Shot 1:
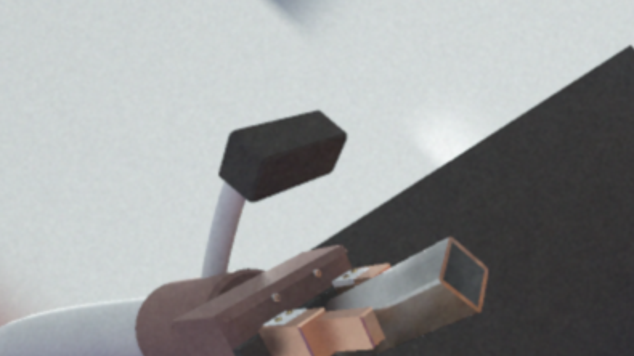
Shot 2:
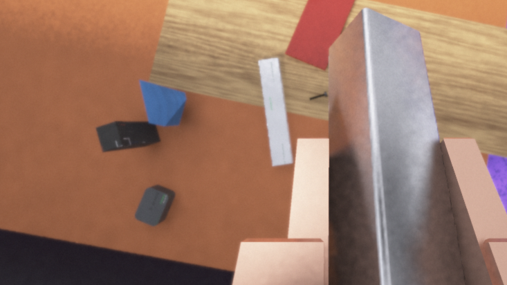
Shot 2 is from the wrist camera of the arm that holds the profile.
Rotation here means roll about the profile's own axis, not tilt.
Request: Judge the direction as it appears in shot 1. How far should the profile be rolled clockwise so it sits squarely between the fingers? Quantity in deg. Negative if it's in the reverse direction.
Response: +28
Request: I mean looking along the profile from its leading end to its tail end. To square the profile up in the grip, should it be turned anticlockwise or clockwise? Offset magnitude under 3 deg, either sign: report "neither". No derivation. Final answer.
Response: Clockwise
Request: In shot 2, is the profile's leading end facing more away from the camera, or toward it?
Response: Away
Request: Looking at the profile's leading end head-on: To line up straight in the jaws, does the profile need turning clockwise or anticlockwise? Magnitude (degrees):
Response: 28 deg clockwise
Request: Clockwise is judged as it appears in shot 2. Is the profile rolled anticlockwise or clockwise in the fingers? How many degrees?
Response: 28 deg clockwise
